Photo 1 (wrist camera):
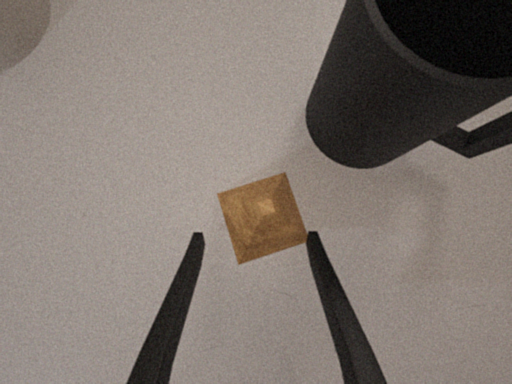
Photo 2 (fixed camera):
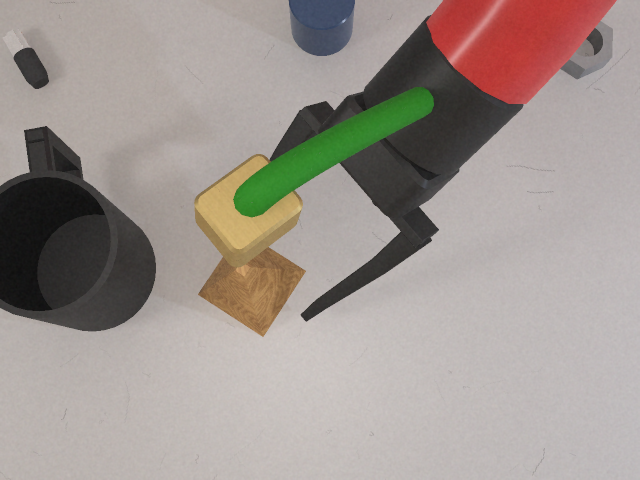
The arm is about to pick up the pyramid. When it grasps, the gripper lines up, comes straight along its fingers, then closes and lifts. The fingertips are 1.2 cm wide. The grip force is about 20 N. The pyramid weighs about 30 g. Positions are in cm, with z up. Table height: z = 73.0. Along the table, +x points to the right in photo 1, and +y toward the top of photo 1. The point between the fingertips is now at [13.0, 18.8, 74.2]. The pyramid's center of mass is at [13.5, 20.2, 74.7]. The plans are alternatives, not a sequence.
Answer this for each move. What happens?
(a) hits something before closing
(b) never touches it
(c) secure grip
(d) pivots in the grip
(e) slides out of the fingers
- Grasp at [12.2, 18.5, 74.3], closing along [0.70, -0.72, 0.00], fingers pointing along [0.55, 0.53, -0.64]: e
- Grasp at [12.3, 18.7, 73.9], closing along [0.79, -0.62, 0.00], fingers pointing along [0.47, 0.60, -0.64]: e
